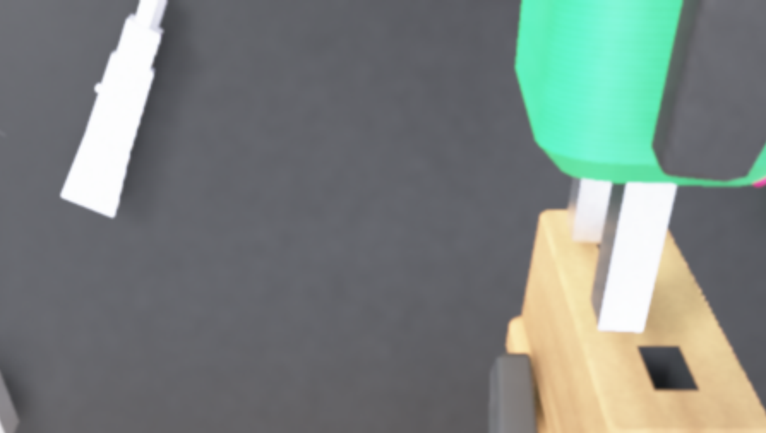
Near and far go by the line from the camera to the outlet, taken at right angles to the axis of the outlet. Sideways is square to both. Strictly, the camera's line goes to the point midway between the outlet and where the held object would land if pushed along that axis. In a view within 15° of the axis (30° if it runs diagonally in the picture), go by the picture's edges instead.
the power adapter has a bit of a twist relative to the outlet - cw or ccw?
cw
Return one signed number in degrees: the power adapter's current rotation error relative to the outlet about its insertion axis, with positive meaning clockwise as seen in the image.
6
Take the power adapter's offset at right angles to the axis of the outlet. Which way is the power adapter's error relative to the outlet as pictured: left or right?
Left
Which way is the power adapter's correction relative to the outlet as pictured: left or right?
Right
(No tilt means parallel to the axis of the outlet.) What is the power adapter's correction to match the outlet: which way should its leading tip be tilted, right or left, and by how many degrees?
Left, 4 degrees
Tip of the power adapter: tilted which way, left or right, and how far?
4° to the right
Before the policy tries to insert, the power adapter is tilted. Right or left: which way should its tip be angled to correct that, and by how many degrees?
Left, 4 degrees
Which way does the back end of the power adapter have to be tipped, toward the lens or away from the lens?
Toward the lens
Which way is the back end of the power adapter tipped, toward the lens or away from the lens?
Away from the lens
